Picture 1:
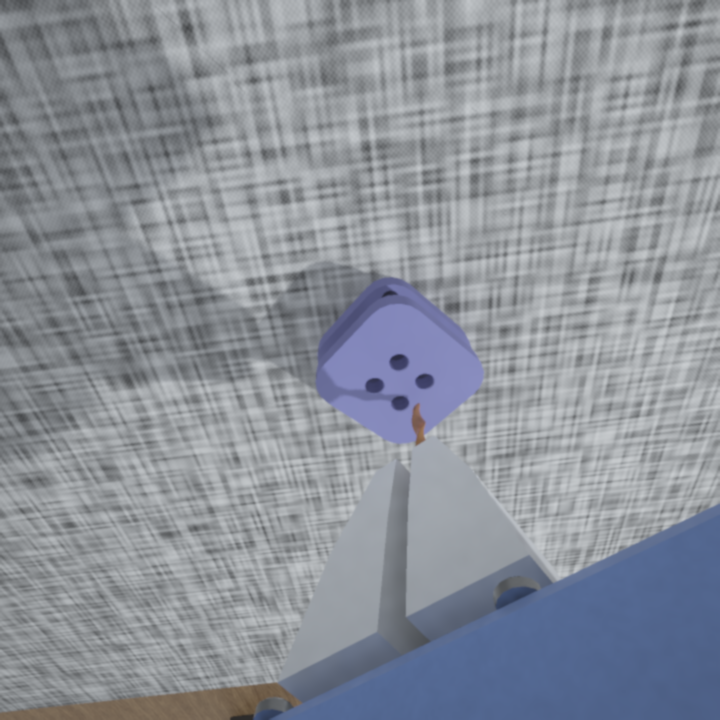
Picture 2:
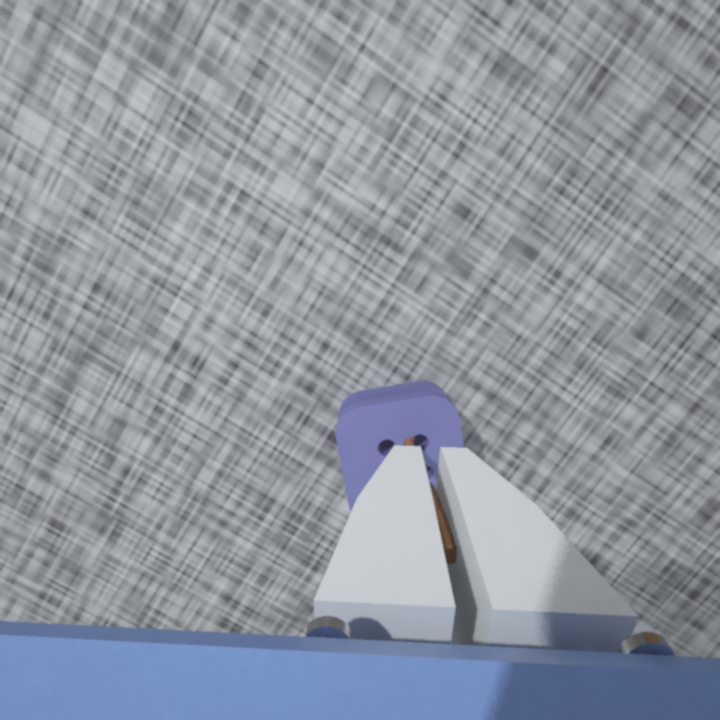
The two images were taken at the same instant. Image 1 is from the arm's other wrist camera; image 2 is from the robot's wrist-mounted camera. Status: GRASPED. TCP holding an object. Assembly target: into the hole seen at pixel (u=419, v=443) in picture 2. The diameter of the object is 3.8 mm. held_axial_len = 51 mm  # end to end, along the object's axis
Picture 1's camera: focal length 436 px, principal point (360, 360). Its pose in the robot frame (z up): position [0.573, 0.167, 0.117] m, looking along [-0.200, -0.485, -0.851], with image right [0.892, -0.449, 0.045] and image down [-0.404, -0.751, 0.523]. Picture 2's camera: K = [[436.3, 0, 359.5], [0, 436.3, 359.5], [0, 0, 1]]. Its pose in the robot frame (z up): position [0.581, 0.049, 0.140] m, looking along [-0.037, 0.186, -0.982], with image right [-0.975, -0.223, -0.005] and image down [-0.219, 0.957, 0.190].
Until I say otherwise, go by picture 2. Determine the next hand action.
Swing the object's rear end 2 degrees toward the camera, pivoting on its leading end. Shift the object 3 mm right and 3 mm away from the camera. Then guide it straight in.
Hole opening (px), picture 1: (400, 403)
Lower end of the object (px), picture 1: (416, 408)
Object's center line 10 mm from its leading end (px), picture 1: (420, 432)
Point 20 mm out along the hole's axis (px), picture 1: (410, 453)
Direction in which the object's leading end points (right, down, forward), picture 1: [0.00, -0.53, 0.85]
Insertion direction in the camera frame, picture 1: [-0.05, -0.52, 0.85]
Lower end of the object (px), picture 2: (408, 439)
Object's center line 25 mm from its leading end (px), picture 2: (424, 482)
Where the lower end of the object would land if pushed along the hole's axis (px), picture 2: (407, 436)
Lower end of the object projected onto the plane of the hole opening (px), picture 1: (414, 401)
